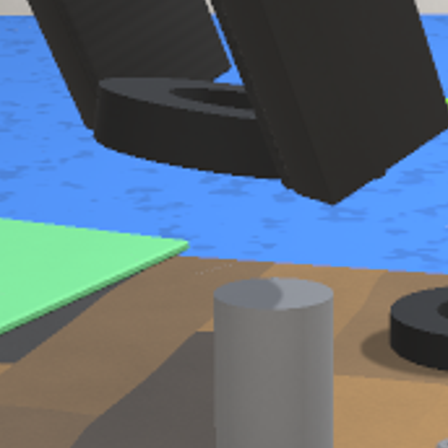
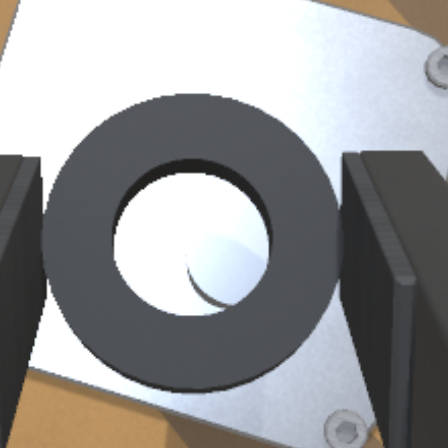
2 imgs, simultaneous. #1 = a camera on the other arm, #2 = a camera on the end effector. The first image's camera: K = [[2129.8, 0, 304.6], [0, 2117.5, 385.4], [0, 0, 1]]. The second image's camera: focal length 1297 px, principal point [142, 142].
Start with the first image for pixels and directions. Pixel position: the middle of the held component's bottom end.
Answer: [240, 155]
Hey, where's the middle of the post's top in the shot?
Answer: [273, 293]
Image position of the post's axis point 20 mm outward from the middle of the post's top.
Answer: [272, 127]
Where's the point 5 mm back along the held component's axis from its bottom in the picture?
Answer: [245, 113]
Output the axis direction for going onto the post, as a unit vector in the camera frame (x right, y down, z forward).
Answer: [0.00, 0.95, 0.31]
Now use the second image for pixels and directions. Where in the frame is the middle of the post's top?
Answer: [239, 251]
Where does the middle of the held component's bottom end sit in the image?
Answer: [191, 247]
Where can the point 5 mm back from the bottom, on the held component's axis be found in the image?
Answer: [191, 238]
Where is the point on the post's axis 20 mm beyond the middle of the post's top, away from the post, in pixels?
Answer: [245, 241]
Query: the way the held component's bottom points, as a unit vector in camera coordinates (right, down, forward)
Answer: [0.02, 0.28, 0.96]
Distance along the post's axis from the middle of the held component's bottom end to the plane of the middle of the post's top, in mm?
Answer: 15.6 mm
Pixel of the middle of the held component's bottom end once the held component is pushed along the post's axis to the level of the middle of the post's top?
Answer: [191, 254]
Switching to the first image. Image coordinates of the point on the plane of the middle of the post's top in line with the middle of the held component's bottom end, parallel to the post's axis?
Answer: [241, 282]
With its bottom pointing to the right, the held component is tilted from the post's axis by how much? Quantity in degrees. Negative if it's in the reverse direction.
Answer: -7
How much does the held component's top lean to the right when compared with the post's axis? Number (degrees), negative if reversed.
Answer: 7
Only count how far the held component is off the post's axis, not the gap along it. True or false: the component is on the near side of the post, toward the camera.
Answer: False
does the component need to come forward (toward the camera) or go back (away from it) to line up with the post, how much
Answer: forward, 5.0 mm
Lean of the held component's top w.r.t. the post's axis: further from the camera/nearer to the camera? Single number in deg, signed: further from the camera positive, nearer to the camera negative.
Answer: 4
